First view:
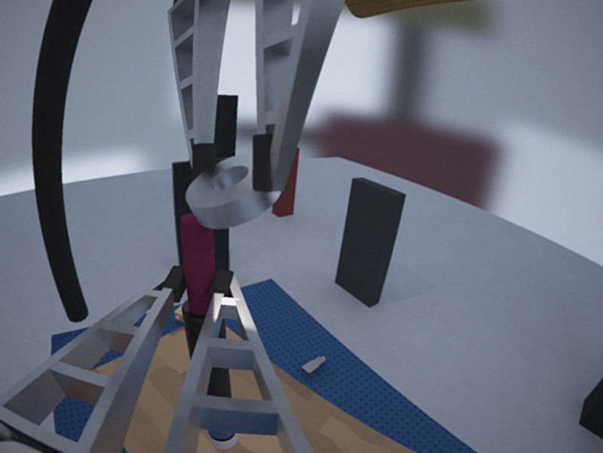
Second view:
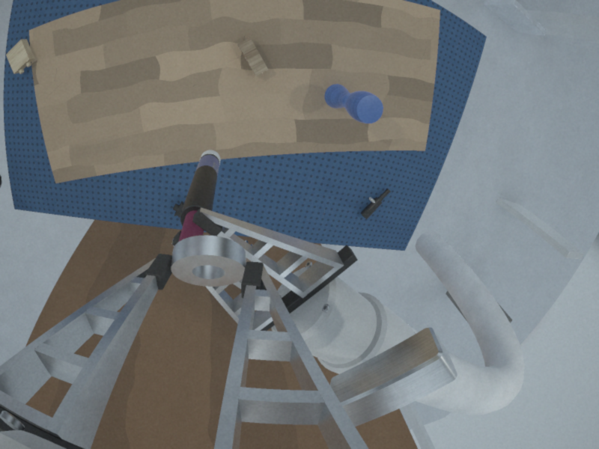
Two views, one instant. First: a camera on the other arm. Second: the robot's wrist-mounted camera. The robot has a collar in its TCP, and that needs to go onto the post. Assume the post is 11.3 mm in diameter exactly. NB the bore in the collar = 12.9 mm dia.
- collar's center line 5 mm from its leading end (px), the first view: (232, 185)
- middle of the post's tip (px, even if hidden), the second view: (186, 260)
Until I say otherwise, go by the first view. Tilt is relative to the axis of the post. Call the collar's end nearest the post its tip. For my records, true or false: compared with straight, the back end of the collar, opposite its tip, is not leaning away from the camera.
True
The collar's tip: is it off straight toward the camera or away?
Away, by 13.3°.
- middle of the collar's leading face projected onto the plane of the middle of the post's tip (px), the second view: (210, 242)
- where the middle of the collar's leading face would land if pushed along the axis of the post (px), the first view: (237, 223)
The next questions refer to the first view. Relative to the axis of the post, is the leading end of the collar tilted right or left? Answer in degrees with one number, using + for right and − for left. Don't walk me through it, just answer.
23.5
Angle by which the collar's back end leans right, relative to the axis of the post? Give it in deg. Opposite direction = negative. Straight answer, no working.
-23.5
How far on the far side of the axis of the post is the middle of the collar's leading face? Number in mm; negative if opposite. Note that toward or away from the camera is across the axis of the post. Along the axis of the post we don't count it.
-5
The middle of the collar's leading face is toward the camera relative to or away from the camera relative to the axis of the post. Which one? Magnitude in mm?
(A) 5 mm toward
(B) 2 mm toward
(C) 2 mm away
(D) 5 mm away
A
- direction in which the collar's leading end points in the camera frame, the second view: [-0.11, -0.83, 0.54]
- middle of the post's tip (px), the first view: (196, 218)
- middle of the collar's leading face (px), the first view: (238, 198)
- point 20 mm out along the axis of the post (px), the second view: (181, 291)
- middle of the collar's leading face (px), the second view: (209, 254)
